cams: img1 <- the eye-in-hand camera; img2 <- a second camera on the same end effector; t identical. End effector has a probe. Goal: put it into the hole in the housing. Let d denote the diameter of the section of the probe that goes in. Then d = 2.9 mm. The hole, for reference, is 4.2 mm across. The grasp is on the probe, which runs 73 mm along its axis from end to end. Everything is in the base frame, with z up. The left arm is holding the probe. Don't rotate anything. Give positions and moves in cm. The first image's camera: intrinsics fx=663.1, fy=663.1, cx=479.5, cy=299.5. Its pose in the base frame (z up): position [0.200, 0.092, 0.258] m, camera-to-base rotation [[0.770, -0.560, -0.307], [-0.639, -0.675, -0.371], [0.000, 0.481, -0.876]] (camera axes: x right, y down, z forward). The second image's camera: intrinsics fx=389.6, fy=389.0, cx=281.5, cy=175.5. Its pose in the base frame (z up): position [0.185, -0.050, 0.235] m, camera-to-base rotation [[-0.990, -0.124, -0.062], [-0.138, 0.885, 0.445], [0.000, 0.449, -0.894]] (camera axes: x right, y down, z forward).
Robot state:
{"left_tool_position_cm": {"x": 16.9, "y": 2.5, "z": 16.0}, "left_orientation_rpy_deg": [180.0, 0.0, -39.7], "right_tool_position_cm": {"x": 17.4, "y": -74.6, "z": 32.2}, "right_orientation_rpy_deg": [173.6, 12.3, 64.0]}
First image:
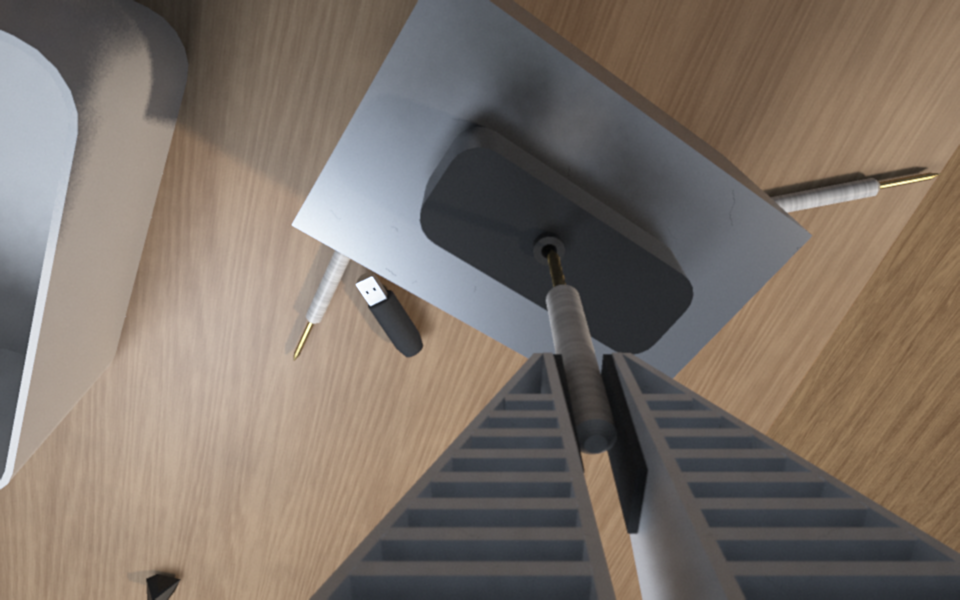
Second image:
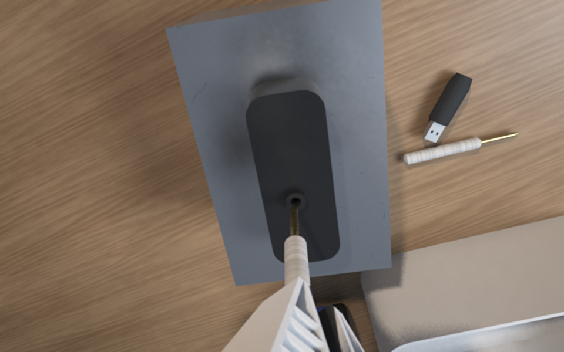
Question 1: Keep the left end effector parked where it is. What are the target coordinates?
{"x": 16.9, "y": 2.5, "z": 16.0}
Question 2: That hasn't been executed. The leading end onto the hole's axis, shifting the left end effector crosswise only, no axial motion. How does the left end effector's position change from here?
{"x": -0.1, "y": 0.0, "z": 0.0}
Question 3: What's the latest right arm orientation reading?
[173.6, 12.3, 64.0]
